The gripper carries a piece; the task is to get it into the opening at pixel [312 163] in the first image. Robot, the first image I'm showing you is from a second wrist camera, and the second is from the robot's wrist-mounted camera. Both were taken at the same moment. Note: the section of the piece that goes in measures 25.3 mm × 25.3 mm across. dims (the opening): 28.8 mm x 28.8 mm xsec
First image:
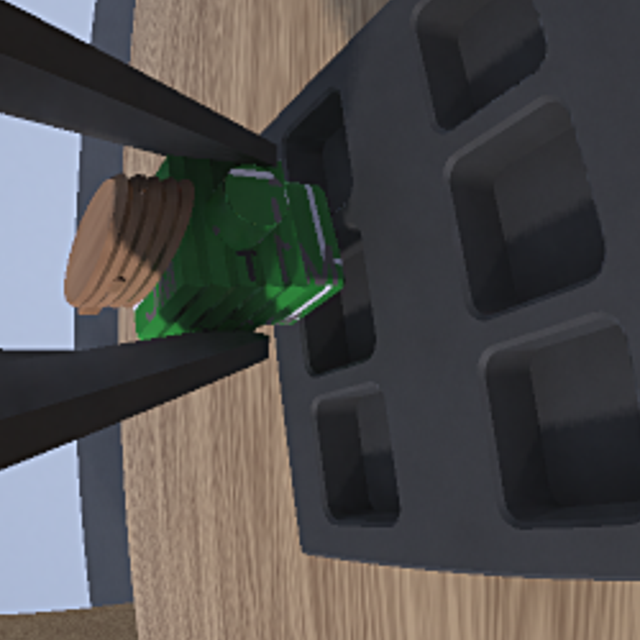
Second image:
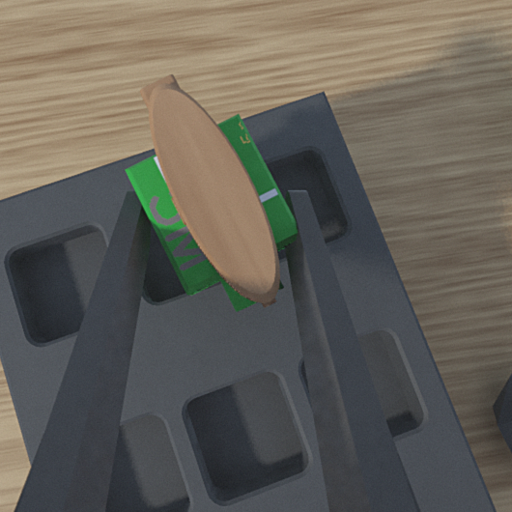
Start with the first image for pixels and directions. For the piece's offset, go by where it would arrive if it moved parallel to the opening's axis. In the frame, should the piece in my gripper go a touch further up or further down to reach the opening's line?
up
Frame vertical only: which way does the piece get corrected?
Toward the top
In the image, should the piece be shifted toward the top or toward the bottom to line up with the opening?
Toward the top
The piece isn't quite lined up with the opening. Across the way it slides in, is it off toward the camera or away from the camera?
toward
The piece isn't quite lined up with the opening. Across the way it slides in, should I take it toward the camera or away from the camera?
away
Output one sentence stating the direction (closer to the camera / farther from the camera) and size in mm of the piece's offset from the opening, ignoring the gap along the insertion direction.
The piece is 8 mm closer to the camera.
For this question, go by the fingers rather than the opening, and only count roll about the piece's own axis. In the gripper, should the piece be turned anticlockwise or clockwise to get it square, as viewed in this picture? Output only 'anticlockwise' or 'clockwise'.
clockwise
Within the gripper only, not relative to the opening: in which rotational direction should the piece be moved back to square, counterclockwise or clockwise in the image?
Clockwise
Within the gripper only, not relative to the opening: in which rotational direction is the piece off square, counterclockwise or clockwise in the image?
Counterclockwise
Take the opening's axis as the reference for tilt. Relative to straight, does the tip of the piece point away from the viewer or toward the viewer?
away
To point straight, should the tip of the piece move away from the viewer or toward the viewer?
toward
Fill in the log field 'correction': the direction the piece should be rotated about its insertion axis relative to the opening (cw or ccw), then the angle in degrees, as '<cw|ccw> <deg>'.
cw 7
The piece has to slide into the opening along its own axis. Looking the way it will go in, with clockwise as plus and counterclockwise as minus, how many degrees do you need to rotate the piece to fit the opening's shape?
+7°
